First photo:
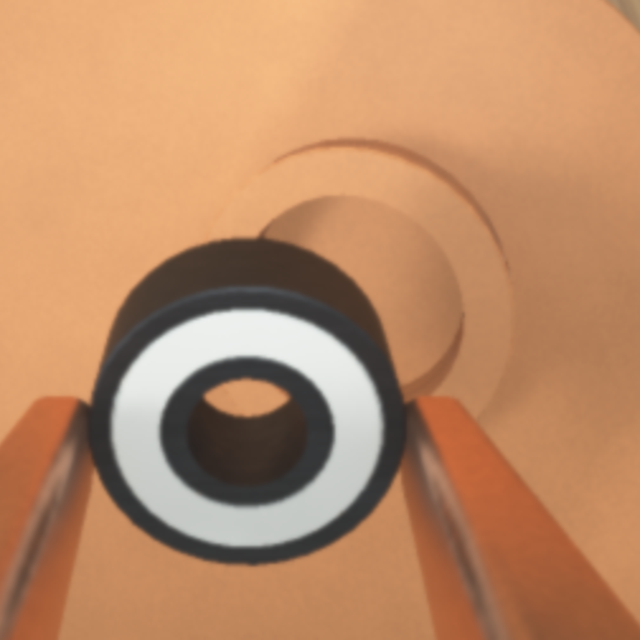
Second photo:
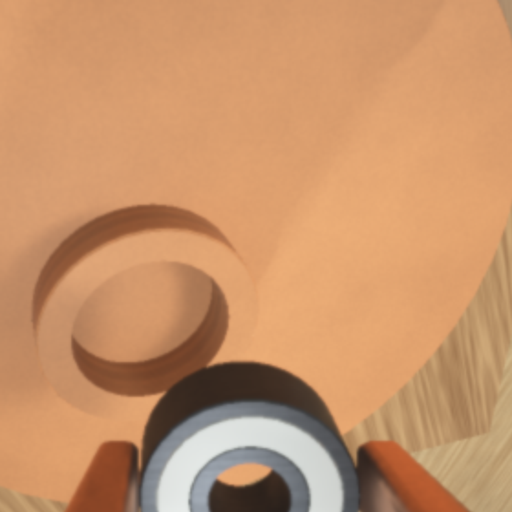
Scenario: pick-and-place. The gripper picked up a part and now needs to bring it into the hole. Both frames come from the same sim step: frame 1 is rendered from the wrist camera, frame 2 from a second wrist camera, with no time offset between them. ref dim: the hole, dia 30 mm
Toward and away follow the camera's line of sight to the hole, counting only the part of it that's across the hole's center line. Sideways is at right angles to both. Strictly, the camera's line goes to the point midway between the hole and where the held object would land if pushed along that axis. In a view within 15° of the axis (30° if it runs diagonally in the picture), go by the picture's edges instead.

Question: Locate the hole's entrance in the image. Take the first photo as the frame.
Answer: (346, 308)
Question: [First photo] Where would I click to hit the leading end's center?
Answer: (247, 368)
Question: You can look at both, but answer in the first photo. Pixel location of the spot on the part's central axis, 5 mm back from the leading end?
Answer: (247, 399)
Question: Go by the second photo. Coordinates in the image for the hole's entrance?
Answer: (152, 331)
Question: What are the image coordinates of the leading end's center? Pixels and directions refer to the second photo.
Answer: (239, 452)
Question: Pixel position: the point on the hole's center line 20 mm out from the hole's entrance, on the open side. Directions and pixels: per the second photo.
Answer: (183, 412)
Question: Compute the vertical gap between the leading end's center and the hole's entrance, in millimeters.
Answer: 27.5 mm
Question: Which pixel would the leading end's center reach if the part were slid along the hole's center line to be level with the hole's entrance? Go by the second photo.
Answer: (185, 335)
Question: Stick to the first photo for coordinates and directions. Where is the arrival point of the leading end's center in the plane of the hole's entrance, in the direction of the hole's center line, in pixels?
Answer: (298, 289)
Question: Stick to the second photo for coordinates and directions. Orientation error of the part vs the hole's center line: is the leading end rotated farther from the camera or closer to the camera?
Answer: farther
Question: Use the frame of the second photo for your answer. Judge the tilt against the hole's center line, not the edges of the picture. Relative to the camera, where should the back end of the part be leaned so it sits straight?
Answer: Away from the camera
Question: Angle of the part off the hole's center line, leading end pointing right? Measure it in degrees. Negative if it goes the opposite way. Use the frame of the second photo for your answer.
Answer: 10
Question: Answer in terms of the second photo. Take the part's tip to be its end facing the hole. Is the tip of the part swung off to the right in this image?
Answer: Yes.
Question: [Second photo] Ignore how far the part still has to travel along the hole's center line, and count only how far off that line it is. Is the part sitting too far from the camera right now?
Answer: Yes
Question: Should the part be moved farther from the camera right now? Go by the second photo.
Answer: No
